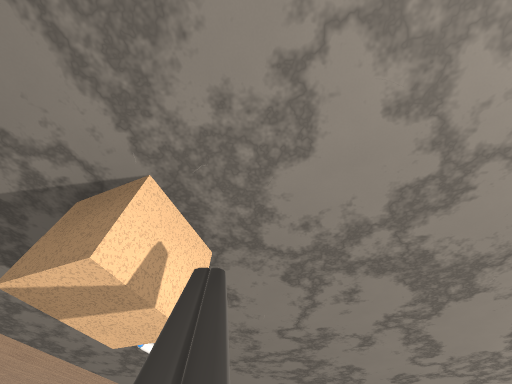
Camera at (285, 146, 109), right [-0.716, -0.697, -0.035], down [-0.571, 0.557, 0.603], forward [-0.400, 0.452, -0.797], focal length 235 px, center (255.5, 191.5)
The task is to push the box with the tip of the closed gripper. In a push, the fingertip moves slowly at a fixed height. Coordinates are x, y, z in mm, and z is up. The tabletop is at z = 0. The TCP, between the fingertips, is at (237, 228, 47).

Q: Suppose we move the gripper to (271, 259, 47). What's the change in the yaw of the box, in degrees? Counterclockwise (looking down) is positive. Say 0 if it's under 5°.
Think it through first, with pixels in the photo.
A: The push goes from (210, 272) to (108, 266).
In the photo, it goes mostly left.
The center of mass is at (130, 264). Projected to the push's height, it's at (113, 295).
The push's line passes above the center of mass.
Pushing left, above the center of mass, turns it counterclockwise.
Answer: 24
